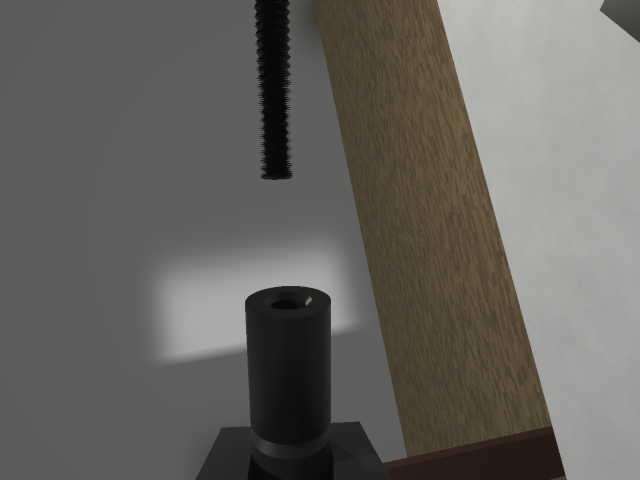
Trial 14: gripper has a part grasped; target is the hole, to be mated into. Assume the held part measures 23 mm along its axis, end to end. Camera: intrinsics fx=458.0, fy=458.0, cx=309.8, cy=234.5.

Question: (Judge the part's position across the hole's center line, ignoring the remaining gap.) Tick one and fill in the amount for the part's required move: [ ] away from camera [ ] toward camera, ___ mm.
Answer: Away from camera, 9 mm
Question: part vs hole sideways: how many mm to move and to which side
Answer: 1 mm, right
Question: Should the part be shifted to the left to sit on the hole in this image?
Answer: No
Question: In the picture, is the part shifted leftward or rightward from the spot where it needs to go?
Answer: It's shifted leftward.
